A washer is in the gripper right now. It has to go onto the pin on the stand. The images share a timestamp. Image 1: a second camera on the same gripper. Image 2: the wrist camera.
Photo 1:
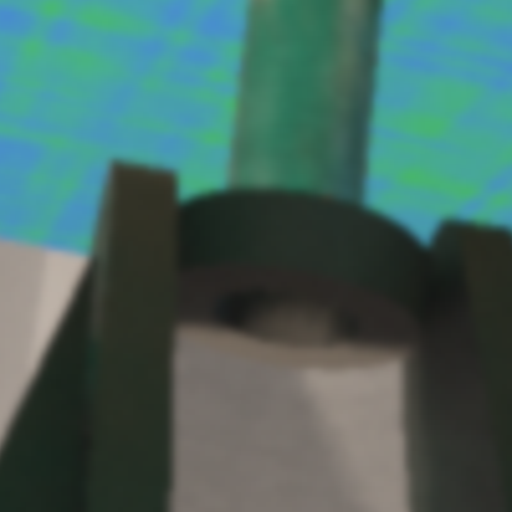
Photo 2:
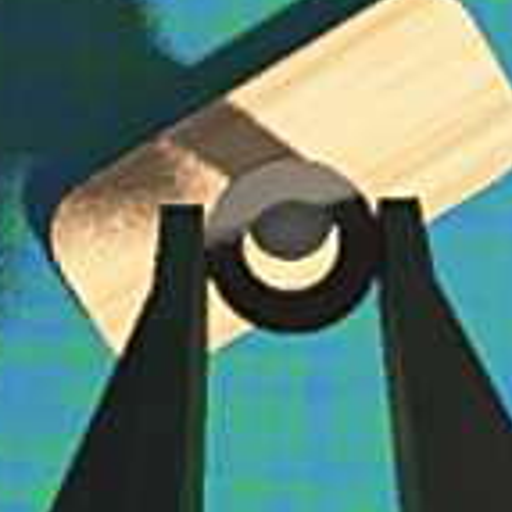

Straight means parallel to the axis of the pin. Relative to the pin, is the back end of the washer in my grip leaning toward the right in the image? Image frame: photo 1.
No
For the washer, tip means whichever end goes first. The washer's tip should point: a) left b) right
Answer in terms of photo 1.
a
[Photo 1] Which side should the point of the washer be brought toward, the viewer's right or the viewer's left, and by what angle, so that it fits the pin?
The viewer's left, 2.7°
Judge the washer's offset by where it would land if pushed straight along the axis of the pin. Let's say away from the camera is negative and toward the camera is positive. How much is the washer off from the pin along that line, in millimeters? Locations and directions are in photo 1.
+3 mm
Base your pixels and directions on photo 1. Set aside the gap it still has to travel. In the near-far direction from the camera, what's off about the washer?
It's too near the camera.
